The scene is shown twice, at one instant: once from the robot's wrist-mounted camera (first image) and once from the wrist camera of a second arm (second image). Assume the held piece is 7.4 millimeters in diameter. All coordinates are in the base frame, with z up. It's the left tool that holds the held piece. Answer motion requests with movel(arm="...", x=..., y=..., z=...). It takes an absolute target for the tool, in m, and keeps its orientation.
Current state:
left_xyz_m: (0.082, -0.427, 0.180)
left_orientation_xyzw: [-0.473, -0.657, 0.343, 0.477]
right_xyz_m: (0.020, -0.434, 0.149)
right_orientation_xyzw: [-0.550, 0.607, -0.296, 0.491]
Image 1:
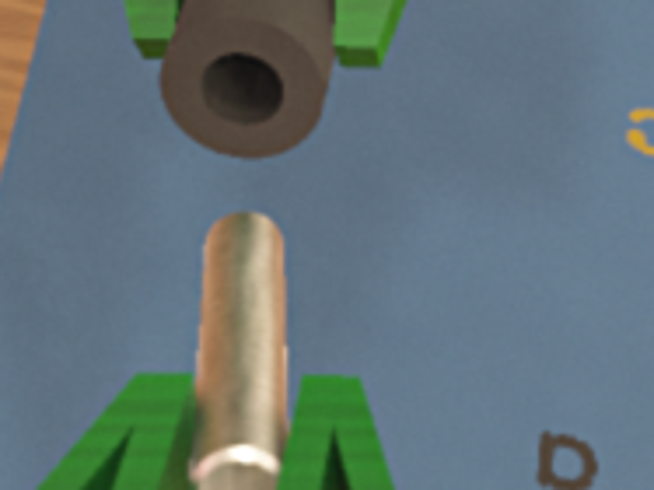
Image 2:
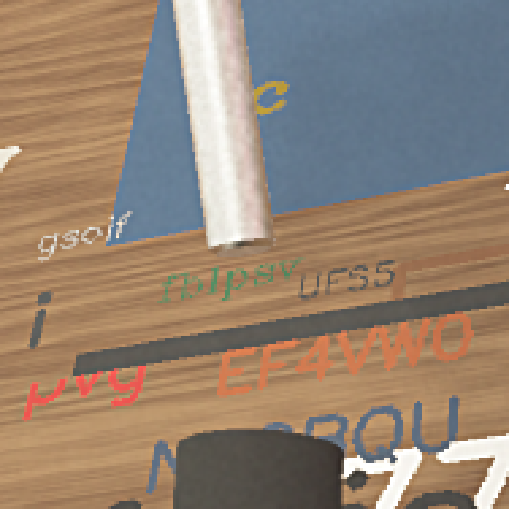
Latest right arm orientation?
[-0.550, 0.607, -0.296, 0.491]
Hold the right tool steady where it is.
movel(arm="right", x=0.020, y=-0.434, z=0.149)
